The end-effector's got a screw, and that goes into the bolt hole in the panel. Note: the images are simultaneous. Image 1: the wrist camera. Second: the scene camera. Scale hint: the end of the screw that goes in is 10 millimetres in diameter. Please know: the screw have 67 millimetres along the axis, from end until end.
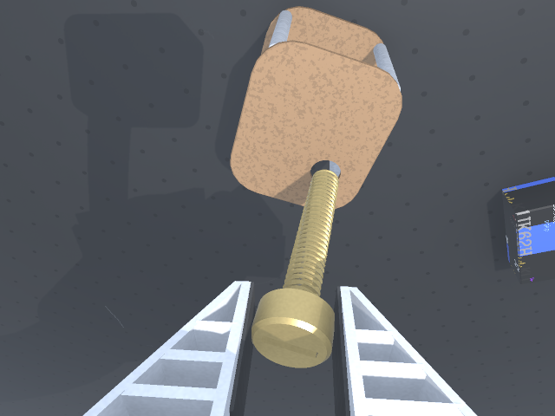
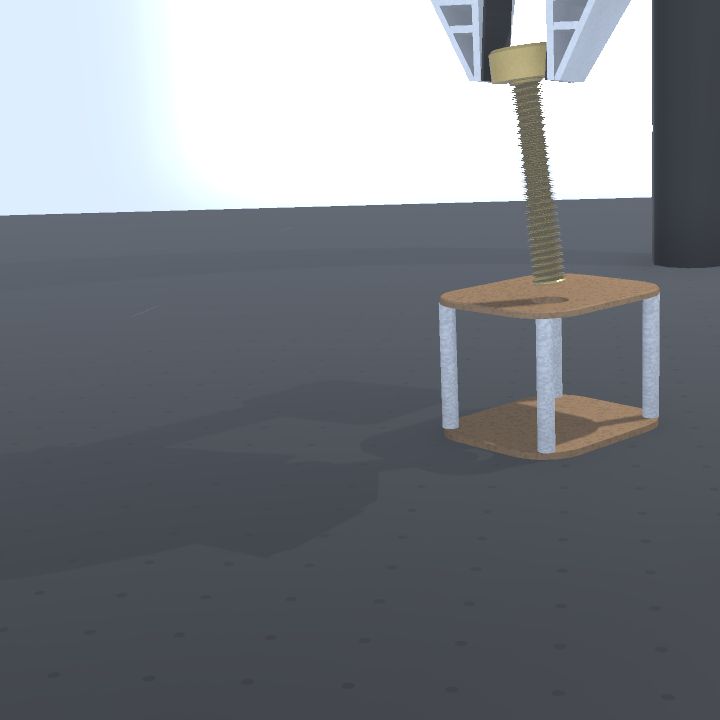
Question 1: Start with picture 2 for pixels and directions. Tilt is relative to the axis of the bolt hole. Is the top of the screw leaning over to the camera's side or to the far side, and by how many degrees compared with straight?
To the far side, 4 degrees.
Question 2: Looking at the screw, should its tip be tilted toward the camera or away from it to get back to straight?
away
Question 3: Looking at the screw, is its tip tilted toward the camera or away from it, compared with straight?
toward
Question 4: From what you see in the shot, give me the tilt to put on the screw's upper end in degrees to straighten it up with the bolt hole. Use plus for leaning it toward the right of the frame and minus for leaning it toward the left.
6°
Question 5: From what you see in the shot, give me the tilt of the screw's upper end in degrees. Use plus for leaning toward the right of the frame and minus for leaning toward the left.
-6°
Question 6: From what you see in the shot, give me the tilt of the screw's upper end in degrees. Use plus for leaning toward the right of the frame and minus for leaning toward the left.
-6°
